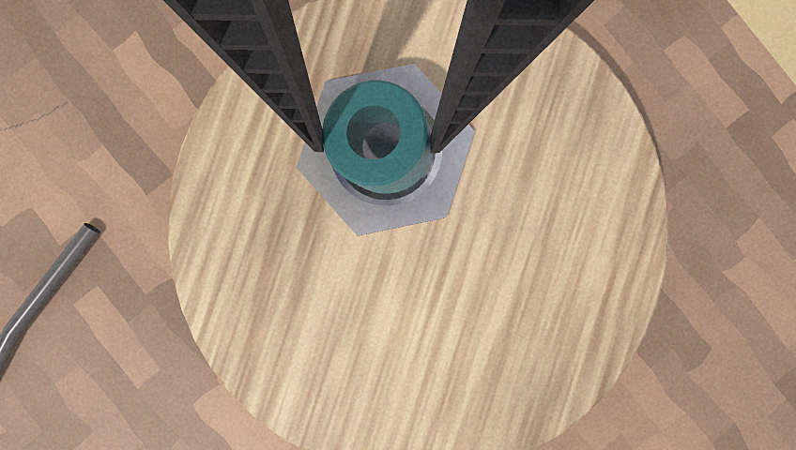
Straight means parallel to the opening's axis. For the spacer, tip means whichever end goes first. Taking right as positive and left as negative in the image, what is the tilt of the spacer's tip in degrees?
10°
